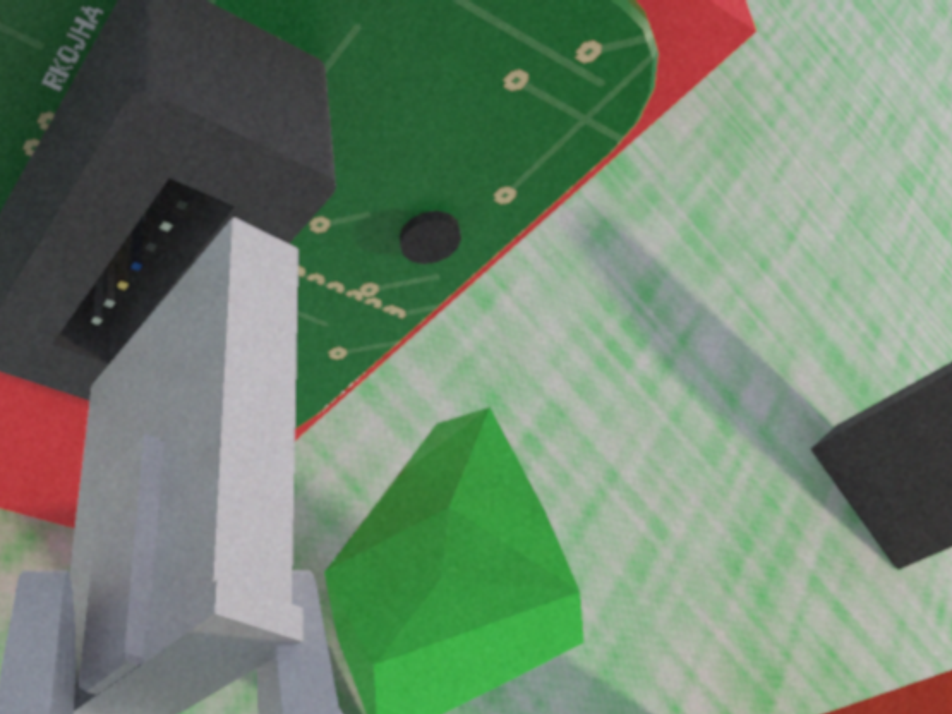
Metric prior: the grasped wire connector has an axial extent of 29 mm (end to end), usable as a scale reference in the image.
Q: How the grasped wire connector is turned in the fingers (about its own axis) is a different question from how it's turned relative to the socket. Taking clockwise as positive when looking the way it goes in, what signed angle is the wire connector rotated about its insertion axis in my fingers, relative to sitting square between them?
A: 29°

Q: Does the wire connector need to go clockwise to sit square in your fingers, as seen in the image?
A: No

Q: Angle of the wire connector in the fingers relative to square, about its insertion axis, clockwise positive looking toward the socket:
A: +29°

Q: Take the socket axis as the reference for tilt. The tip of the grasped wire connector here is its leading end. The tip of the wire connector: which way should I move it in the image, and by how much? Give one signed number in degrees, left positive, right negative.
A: 4°

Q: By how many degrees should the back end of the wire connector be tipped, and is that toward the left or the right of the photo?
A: 4°, toward the right.

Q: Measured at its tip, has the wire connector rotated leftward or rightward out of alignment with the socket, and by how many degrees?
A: Rightward, 4°

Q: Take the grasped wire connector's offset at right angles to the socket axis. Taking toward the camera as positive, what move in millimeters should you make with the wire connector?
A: -7.3 mm

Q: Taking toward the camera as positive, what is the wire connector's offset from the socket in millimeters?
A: 7.3 mm

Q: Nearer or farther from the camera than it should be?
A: nearer

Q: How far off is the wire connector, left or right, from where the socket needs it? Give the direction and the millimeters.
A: 3.8 mm right

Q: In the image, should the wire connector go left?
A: Yes

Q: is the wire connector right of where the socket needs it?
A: yes
